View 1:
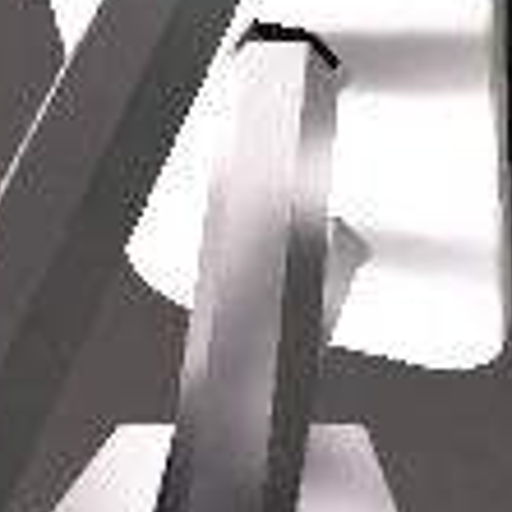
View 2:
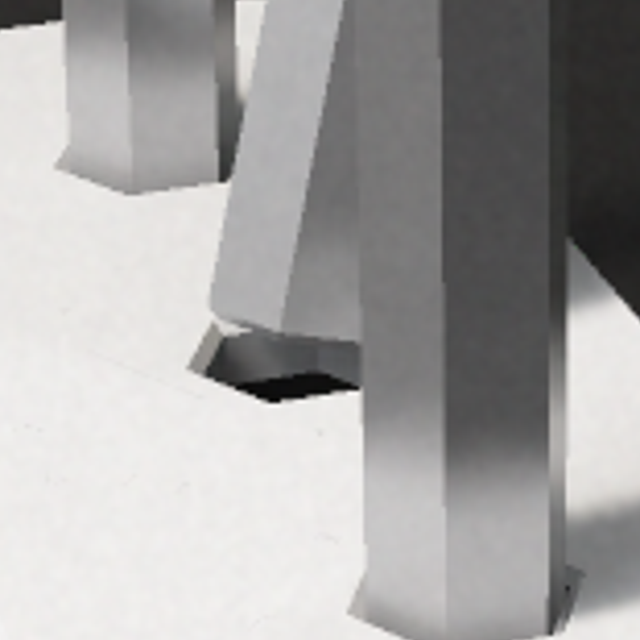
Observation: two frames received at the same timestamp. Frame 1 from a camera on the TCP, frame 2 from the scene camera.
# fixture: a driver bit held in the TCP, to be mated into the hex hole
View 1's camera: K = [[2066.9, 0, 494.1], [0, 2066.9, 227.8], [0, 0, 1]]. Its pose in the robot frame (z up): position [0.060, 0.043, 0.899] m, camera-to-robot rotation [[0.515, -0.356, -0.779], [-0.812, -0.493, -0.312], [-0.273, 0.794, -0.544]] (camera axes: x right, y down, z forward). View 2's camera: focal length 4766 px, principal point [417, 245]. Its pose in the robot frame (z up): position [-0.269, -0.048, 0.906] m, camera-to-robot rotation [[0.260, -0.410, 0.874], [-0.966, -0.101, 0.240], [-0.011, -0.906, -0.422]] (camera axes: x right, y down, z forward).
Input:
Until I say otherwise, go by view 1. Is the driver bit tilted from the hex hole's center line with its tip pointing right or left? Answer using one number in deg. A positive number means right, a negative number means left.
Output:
-11
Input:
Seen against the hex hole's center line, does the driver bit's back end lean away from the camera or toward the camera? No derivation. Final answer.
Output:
toward
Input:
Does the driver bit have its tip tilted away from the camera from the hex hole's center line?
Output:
yes
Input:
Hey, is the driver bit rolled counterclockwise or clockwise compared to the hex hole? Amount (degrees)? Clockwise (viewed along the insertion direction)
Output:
0 degrees
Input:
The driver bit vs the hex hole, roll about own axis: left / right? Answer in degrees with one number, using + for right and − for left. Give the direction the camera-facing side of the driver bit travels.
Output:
0
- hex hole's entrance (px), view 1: [287, 63]
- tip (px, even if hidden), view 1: [282, 75]
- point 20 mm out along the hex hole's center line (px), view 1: [199, 265]
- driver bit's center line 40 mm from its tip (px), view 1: [238, 477]
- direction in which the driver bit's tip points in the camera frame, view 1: [0.00, -0.71, 0.70]
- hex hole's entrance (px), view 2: [296, 352]
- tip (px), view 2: [295, 328]
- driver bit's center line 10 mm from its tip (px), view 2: [335, 124]
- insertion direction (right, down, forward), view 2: [0.01, 0.91, 0.42]
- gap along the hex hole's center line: 1 mm
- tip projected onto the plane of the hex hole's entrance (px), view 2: [296, 352]
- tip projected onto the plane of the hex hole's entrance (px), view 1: [287, 63]
